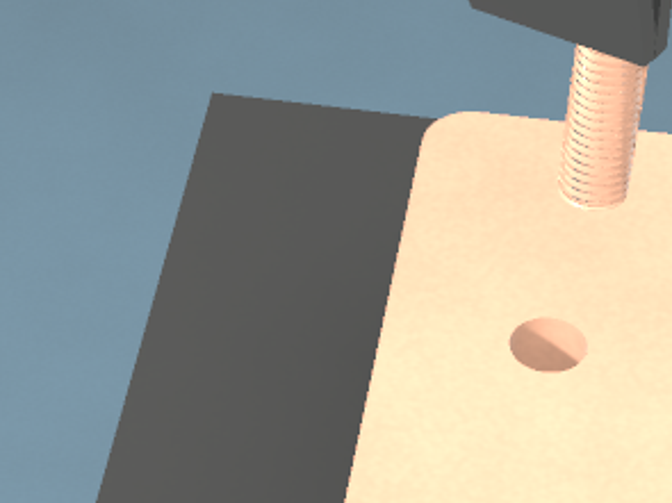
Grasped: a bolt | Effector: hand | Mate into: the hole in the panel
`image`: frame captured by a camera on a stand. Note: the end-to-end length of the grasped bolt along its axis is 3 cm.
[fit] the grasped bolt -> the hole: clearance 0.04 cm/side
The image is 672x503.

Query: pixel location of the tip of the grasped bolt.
[592, 190]
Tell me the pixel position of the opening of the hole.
[548, 344]
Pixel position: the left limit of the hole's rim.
[509, 340]
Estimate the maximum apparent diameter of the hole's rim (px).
78 px
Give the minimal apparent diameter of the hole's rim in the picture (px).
54 px
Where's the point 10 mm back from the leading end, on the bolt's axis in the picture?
[605, 97]
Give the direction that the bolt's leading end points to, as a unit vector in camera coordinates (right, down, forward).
[0.04, 0.71, 0.71]
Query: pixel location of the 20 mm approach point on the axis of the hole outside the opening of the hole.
[567, 179]
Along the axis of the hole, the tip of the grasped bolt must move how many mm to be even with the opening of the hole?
20 mm
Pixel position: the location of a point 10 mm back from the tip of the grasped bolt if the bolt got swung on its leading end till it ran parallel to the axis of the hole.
[603, 100]
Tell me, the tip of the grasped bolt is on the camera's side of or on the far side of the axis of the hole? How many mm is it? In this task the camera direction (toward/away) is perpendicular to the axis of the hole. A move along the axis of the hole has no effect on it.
Camera's side, 1 mm
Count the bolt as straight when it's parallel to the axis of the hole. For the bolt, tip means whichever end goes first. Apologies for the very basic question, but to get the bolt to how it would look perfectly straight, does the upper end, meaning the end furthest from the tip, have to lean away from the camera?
No
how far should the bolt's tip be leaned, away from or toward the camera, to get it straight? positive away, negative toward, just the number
+1.9°
